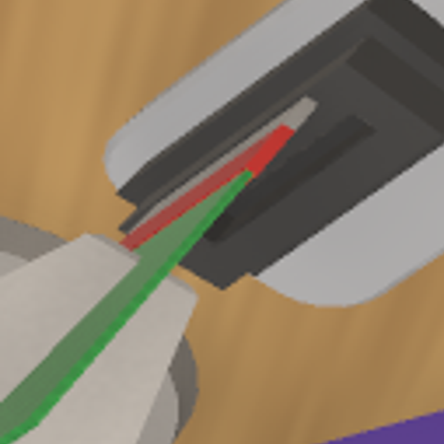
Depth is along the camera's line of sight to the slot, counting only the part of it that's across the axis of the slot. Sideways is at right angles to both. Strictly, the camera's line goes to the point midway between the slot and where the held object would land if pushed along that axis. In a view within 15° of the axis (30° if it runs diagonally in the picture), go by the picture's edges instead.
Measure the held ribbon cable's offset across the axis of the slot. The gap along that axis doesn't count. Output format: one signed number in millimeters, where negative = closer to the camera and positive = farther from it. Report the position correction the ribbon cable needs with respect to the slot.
1
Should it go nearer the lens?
No
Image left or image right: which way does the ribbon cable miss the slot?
Image left
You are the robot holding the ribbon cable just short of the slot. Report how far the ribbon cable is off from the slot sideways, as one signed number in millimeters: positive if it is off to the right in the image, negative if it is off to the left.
-4 mm
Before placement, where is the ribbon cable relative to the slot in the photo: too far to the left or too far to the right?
It's too far to the left.
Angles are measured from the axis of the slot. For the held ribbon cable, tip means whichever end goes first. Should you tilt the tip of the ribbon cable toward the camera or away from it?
away
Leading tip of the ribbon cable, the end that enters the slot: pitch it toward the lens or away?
Away
